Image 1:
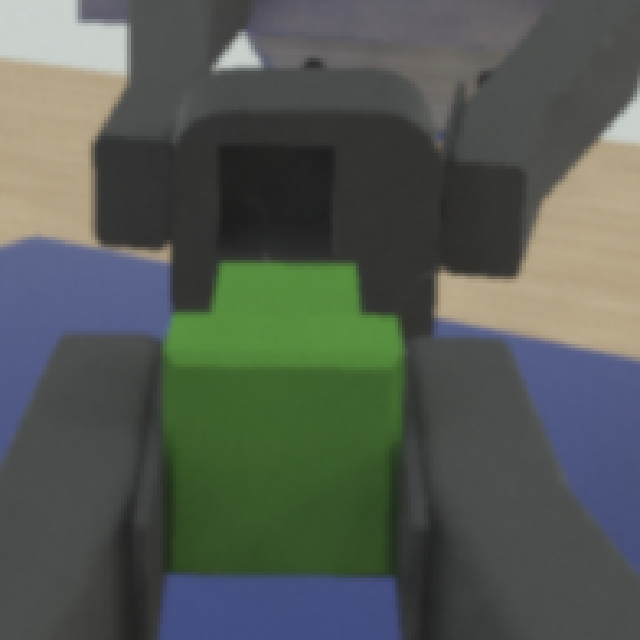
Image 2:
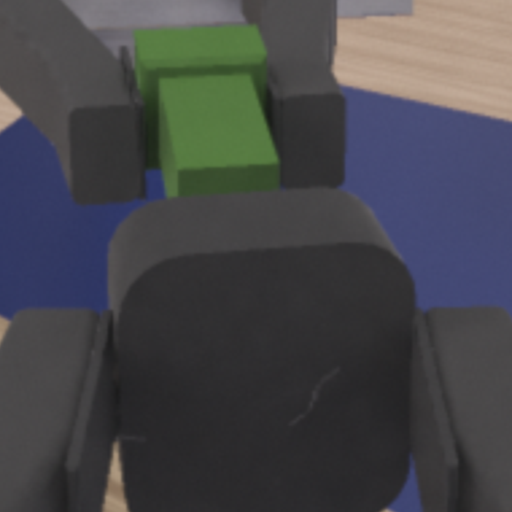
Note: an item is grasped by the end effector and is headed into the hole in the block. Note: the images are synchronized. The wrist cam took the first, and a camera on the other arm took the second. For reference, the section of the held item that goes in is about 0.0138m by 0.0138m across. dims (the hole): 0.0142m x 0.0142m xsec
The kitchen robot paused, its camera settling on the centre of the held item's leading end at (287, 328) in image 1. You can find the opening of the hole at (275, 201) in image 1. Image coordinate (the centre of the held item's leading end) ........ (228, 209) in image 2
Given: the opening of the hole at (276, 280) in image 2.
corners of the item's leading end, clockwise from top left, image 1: (220, 263), (355, 265), (352, 393), (219, 391)
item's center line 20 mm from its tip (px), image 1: (284, 391)
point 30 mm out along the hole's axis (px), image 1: (272, 312)
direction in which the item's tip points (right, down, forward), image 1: [-0.01, -0.16, 0.99]
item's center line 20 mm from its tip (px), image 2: (209, 138)
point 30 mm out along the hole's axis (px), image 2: (237, 186)
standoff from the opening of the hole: 28.4 mm
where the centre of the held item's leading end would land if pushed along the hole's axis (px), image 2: (263, 301)
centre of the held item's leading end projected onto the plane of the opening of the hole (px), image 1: (288, 221)

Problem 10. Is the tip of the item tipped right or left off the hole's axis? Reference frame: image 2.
left

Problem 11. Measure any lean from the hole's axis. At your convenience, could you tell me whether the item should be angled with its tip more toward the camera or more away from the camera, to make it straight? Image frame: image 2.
Toward

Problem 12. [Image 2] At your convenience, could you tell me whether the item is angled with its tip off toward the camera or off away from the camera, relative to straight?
Away

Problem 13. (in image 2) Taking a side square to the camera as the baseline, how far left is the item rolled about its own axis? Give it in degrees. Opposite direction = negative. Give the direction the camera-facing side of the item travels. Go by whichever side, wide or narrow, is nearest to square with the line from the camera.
-13

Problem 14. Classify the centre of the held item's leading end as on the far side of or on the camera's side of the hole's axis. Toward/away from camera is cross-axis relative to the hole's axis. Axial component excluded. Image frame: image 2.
far side

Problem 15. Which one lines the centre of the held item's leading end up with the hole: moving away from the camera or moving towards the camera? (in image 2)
towards
